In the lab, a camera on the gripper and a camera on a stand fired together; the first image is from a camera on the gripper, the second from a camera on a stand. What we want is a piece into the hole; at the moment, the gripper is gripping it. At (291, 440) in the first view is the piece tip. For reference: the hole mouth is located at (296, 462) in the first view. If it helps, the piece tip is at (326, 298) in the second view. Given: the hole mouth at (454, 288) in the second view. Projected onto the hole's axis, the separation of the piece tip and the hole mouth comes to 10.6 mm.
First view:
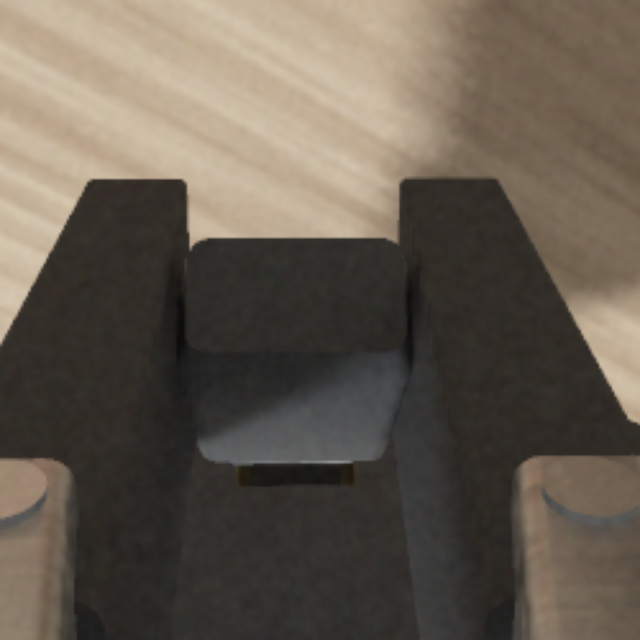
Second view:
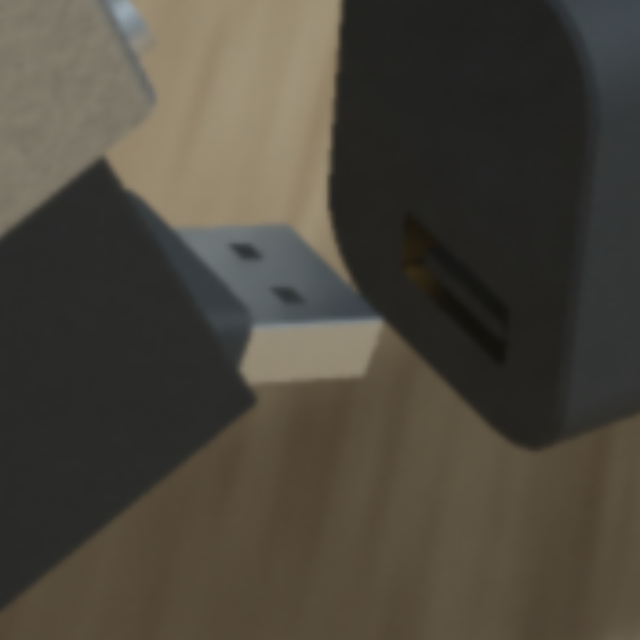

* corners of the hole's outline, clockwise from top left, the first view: (236, 441), (355, 440), (357, 485), (235, 486)
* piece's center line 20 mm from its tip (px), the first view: (293, 389)
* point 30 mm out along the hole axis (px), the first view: (296, 299)
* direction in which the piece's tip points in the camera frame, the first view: [-0.02, 0.43, 0.90]
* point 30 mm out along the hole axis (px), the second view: (64, 421)
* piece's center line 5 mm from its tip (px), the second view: (265, 302)
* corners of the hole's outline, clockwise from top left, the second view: (405, 207), (510, 308), (504, 370), (400, 268)
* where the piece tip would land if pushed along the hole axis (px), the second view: (461, 253)
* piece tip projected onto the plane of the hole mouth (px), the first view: (292, 491)
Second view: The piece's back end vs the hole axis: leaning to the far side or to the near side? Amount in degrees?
near side, 11 degrees
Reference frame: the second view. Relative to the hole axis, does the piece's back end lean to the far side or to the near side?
near side
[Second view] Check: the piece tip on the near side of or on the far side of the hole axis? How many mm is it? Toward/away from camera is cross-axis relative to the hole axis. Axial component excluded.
near side, 2.5 mm
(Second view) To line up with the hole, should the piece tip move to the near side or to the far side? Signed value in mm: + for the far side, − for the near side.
2.5
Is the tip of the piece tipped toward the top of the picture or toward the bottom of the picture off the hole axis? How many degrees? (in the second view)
down, 12 degrees
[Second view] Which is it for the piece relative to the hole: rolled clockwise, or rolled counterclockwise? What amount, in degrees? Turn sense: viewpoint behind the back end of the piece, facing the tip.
0 degrees
